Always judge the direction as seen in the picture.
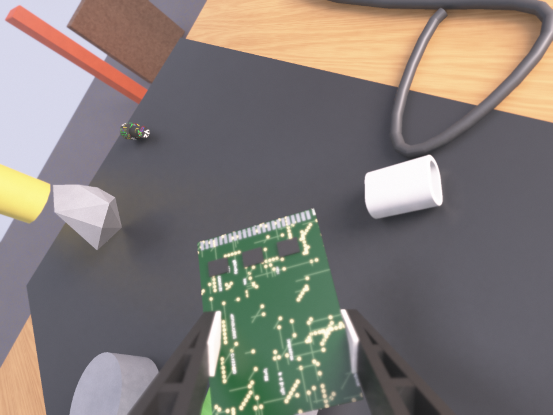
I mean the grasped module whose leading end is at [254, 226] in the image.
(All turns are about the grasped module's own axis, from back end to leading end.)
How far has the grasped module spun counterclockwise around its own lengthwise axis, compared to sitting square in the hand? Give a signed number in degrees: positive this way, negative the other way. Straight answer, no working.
17

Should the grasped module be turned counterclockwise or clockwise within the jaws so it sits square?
Clockwise
